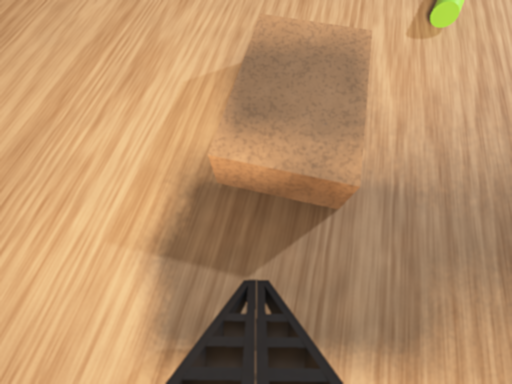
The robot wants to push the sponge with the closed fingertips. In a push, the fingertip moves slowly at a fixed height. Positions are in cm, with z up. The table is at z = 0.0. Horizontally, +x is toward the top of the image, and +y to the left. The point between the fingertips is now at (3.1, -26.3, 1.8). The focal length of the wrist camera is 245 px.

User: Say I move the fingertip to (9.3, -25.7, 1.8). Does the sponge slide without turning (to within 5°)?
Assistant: No
